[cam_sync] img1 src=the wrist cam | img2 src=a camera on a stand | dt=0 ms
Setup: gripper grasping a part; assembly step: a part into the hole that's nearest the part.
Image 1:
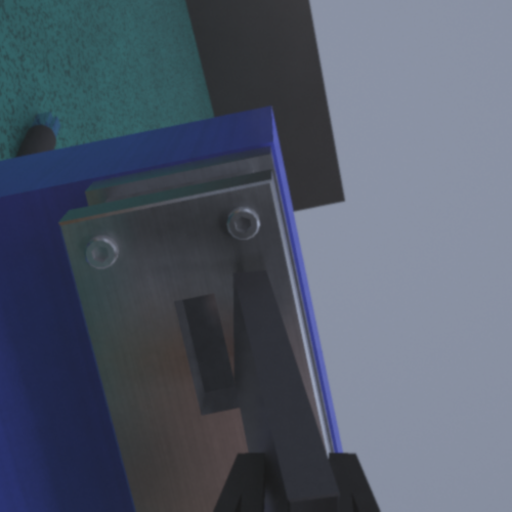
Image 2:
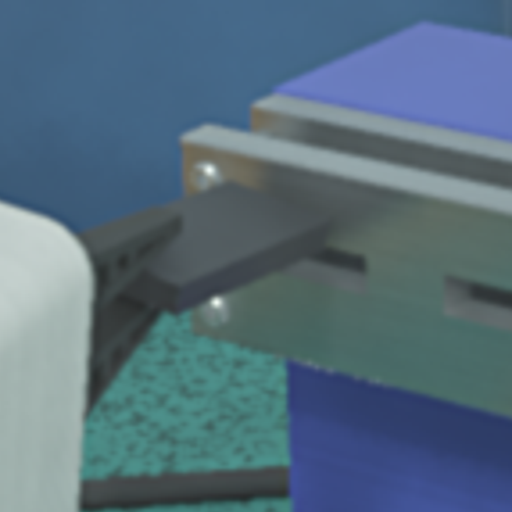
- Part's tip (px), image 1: [249, 324]
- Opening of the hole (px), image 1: [207, 355]
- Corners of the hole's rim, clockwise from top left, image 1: [173, 301], [214, 293], [240, 407], [201, 415]
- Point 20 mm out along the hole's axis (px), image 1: [196, 429]
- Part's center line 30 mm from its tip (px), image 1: [285, 467]
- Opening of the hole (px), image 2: [314, 263]
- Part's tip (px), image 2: [278, 214]
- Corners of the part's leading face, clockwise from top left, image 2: [230, 179], [333, 219], [326, 249], [224, 209]
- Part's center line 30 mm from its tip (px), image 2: [175, 256]
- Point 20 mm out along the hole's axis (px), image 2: [232, 305]
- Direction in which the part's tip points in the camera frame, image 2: [0.48, -0.29, 0.83]
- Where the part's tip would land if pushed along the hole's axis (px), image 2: [288, 209]
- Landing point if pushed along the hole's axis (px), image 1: [250, 317]

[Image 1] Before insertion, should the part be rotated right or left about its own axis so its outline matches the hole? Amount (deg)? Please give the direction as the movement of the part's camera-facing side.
Left, 11°

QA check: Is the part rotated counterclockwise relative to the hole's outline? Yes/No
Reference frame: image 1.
No

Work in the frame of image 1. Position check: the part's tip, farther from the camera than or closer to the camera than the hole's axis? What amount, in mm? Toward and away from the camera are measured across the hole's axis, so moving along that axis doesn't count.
Closer, 6.8 mm

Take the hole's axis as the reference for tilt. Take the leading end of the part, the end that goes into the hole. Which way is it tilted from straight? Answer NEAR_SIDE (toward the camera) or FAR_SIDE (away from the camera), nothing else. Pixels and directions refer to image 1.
NEAR_SIDE

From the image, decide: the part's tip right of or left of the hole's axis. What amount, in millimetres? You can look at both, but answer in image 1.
Right, 5.9 mm

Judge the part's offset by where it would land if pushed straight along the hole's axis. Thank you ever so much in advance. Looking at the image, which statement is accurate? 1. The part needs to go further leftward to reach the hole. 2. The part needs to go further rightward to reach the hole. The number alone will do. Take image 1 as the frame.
1

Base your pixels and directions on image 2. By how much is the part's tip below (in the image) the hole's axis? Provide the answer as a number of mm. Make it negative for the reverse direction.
-9.0

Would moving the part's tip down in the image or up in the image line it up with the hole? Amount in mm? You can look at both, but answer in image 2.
Down, 9.0 mm
